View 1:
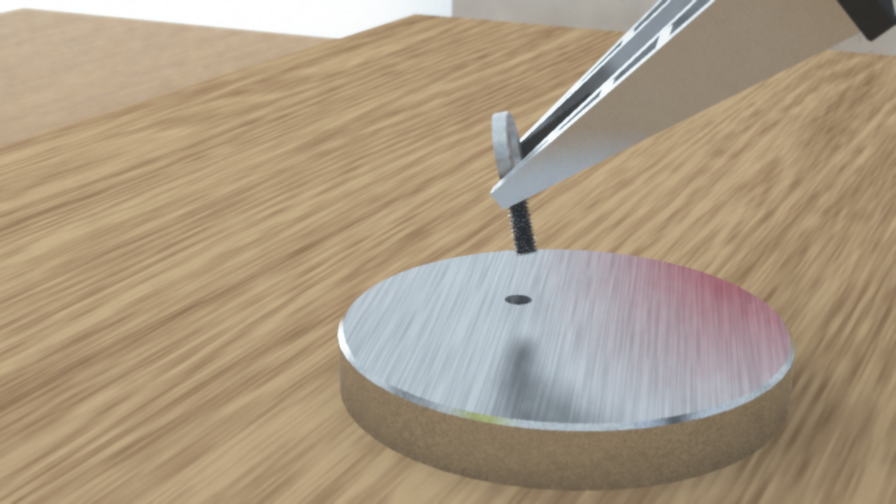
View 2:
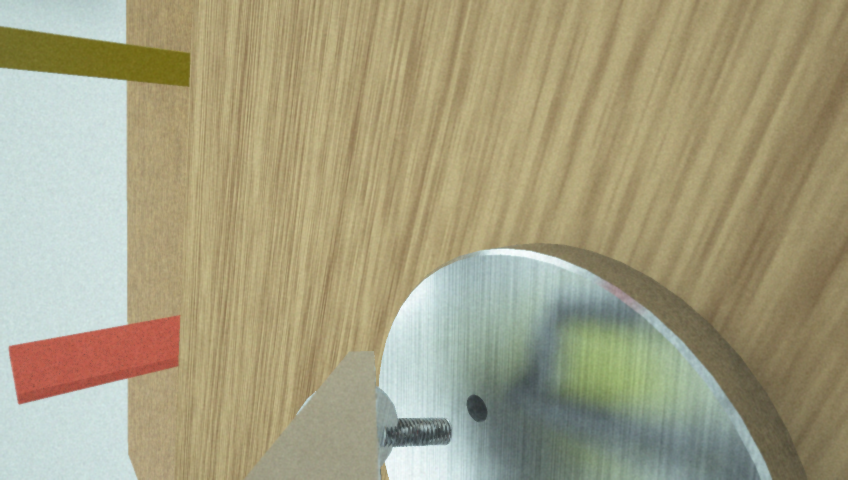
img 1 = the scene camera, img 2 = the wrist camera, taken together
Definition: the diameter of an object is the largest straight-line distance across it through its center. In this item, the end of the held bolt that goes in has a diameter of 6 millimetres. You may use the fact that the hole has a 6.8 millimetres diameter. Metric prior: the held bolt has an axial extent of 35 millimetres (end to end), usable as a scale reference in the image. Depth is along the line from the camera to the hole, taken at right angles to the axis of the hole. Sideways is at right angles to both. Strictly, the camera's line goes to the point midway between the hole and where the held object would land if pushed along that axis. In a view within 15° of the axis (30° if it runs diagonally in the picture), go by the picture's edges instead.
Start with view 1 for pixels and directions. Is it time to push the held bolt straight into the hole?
No. Swing the held bolt's tail end 11° to the right and 15° nearer to the camera, pivoting on its tip. Move the held bolt 1.8 mm to the left and 0.8 mm further from the camera. Then guide it straight in.
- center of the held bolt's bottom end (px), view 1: (526, 254)
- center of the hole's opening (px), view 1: (518, 299)
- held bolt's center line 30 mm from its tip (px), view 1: (505, 132)
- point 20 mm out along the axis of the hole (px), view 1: (519, 223)
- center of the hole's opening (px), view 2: (476, 408)
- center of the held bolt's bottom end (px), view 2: (445, 431)
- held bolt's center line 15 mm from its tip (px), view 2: (386, 432)
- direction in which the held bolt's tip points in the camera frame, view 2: [0.85, 0.17, 0.50]
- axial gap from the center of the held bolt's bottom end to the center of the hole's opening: 12.4 mm
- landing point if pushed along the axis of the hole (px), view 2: (482, 413)
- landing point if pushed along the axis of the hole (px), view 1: (525, 301)
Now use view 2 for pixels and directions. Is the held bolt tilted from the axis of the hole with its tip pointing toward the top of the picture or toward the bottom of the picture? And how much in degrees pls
down, 19°
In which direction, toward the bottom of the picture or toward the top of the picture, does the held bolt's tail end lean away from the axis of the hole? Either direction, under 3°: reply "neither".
up
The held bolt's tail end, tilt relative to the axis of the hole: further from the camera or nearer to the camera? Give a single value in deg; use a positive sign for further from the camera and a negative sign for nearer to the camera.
2
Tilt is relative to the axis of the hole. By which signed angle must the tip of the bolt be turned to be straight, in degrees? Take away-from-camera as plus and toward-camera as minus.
+2°
